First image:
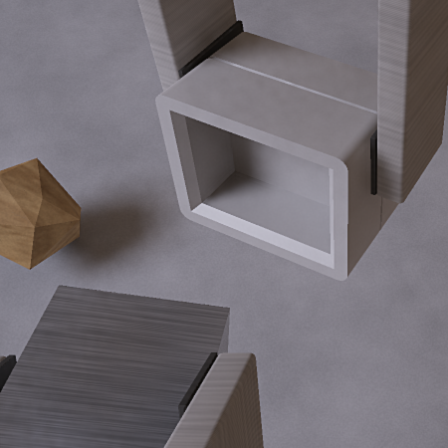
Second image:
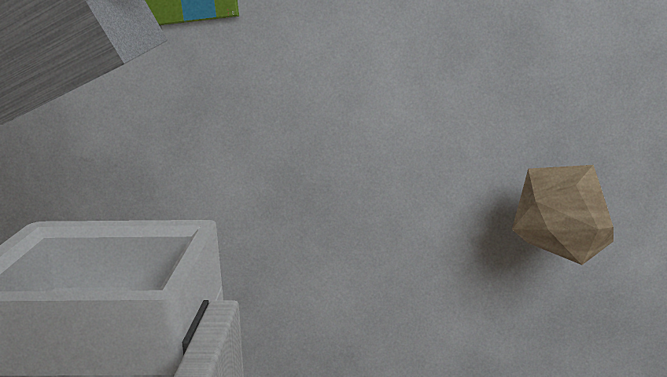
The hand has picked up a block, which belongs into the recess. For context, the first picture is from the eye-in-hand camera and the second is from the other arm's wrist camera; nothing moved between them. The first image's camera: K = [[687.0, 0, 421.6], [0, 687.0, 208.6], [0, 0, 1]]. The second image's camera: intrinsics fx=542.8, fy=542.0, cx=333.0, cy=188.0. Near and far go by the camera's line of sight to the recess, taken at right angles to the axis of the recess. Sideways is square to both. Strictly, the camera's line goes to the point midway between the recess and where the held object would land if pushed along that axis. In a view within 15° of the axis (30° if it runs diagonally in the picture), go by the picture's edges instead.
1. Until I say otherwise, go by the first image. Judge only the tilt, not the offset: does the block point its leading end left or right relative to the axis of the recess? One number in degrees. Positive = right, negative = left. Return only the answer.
-18
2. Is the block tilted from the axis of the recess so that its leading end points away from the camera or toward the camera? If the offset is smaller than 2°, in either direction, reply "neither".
away
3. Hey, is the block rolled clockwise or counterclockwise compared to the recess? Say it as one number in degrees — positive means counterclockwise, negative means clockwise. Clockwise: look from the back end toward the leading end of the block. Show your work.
Across its leading end, its midline runs from [66, 321] to [228, 342]
Matched to the recess, that would run from [67, 327] to [228, 336]
So it's rolled about 7° clockwise
Final answer: -7
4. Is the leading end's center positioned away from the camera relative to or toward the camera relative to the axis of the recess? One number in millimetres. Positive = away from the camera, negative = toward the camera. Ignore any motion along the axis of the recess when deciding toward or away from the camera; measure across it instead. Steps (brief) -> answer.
The first image: leading end at [148, 332], recess at [254, 192]
The second image: leading end at [88, 81], recess at [92, 254]
Let g be the gap along the axis, d the offset away from the first image's camera, and s the offset to the right in the first image
s ≈ 3.6 mm
In the first image it looks 33.7 mm out along the axis: 0.82 g + 0.58 d - 0.01 s = 33.7
In the second image it looks 5.1 mm across the axis (right is positive): 0.87 d - 0.49 s = 5.1
Solving: g = 35.6 mm, d = 7.9 mm
Final answer: 7.9
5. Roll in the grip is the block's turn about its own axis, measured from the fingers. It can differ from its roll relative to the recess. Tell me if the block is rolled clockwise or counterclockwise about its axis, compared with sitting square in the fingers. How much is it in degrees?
clockwise, 13°
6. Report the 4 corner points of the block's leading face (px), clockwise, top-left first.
[59, 284], [230, 306], [226, 374], [72, 356]
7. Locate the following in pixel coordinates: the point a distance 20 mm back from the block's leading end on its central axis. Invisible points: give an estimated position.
[114, 423]
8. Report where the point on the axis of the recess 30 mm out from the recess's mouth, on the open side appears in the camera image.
[165, 286]
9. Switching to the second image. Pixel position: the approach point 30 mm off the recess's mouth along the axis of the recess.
[67, 117]
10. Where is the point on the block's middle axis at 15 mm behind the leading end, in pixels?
[43, 12]
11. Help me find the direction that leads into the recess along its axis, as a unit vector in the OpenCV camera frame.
[0.01, 0.94, 0.34]
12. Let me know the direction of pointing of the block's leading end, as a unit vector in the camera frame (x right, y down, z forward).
[0.42, 0.83, 0.37]
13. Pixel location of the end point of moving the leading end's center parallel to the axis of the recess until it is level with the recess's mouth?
[114, 237]
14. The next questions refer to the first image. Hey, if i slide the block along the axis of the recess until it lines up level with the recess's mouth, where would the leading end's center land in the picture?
[253, 218]
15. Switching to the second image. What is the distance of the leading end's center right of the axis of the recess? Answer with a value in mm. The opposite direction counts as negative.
5.0
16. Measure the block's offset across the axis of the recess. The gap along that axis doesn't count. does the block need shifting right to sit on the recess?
no
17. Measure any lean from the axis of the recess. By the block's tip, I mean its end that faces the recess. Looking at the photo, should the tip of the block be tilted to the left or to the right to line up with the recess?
To the left.
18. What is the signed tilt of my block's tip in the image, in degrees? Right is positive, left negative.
23°
